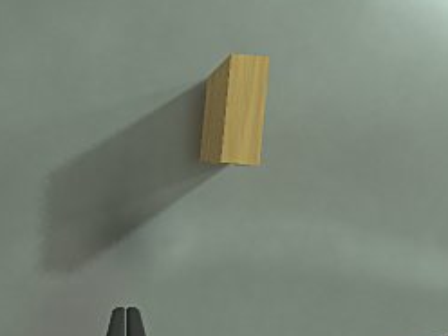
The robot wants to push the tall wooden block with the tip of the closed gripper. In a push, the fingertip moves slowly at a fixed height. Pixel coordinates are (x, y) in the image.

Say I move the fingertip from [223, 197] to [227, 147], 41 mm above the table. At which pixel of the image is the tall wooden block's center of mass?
[230, 116]

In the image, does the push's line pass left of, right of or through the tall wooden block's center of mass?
Through it

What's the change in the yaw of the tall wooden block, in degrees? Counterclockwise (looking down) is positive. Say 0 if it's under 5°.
0
